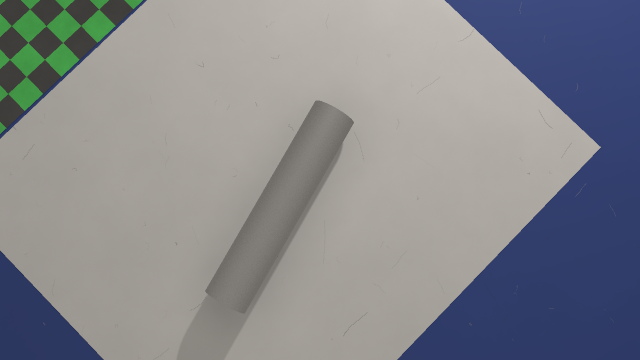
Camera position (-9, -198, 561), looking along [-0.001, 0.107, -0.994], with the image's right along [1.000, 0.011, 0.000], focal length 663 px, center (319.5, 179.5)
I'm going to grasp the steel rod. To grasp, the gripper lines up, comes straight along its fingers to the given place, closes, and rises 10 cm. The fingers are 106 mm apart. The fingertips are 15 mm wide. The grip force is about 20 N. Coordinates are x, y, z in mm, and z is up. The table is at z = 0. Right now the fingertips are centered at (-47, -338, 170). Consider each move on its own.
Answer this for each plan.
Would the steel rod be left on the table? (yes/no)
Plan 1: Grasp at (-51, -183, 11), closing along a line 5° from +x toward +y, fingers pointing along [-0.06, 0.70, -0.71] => yes
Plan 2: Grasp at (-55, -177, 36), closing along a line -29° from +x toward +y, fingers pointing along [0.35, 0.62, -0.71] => yes
